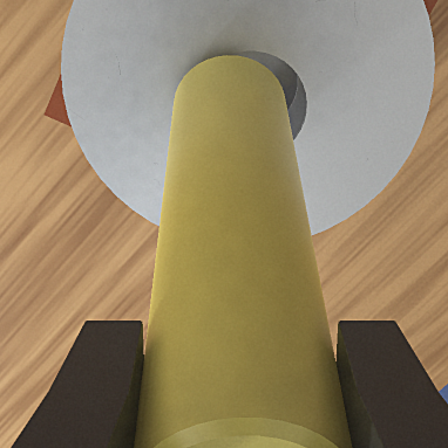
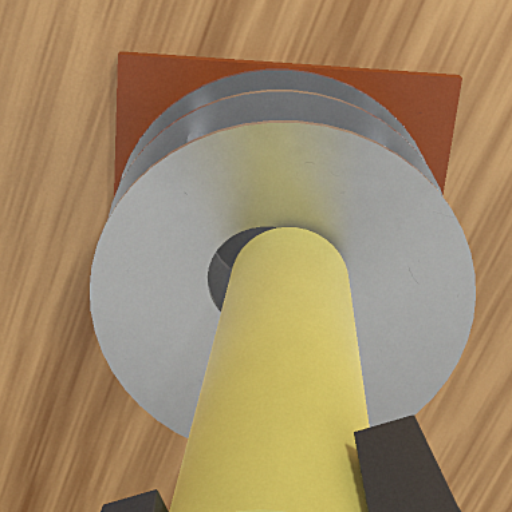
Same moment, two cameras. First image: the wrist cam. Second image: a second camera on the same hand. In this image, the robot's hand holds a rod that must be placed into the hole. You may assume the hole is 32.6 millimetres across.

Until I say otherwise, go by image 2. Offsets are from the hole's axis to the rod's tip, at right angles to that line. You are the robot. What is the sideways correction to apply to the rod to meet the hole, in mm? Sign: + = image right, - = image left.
-6.2 mm
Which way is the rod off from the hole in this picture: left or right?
right
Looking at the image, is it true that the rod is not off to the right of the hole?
No
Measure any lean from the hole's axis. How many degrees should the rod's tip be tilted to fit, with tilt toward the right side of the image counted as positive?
-3.3°
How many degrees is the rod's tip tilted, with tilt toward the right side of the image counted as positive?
3.3°
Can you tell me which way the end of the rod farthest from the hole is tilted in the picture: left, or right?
Left
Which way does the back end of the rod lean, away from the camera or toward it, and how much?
Toward the camera, 9.6 degrees.
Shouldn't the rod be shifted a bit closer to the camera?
No
